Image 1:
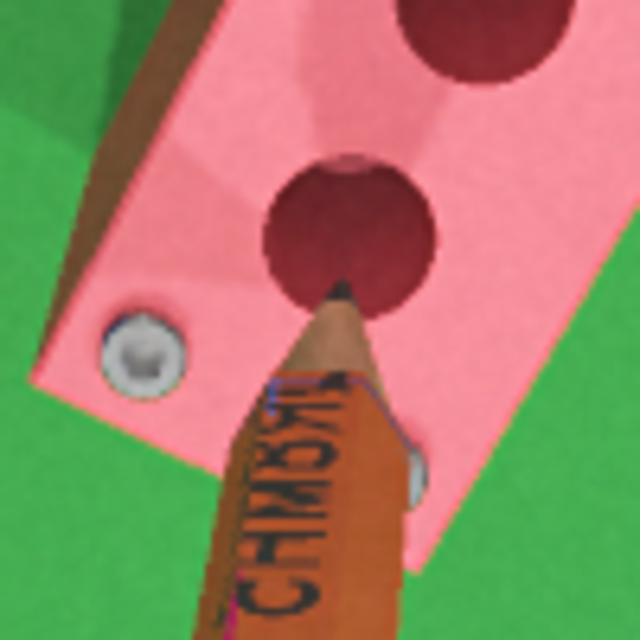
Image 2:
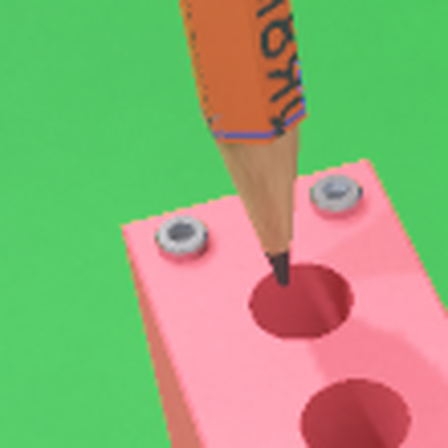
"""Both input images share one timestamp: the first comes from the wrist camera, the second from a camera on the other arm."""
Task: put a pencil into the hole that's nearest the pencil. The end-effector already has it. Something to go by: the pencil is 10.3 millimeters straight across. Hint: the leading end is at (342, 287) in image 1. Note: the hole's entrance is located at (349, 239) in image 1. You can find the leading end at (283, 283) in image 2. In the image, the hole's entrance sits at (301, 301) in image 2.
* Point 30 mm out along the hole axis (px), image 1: (351, 409)
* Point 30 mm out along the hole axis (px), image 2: (274, 68)
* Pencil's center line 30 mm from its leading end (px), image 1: (309, 530)
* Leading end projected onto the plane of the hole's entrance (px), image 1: (342, 286)

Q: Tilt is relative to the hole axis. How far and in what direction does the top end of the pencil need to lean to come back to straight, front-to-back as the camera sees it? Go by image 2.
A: 8° toward the camera

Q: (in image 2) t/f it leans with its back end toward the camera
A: false

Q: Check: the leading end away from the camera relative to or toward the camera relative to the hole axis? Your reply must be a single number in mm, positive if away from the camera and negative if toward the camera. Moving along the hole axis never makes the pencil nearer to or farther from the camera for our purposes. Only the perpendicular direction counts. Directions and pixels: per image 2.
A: 2.5

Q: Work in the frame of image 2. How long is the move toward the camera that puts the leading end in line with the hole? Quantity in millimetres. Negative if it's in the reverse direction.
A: 2.5

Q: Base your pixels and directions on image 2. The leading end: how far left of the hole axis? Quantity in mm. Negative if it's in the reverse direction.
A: 1.6
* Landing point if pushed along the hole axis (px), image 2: (283, 285)
